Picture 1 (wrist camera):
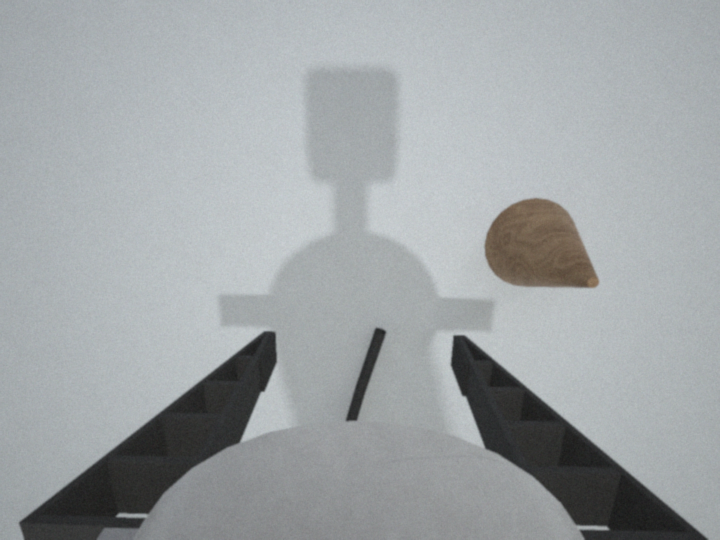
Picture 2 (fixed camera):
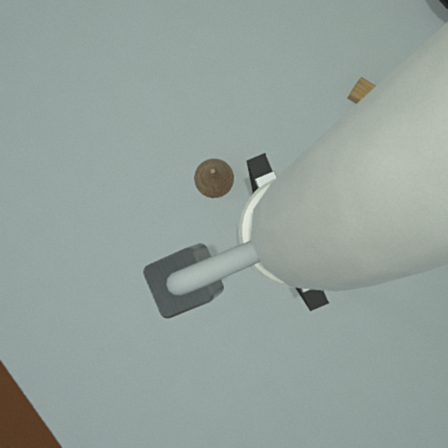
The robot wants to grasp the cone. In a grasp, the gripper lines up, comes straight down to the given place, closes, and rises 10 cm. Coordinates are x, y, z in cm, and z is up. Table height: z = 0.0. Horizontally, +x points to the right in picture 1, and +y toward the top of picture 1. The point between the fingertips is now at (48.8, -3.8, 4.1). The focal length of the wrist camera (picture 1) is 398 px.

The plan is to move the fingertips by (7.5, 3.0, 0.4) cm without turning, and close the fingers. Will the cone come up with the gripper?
Yes

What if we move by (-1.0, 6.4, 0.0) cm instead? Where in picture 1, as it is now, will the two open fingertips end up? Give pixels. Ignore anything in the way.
(233, 174) and (434, 177)
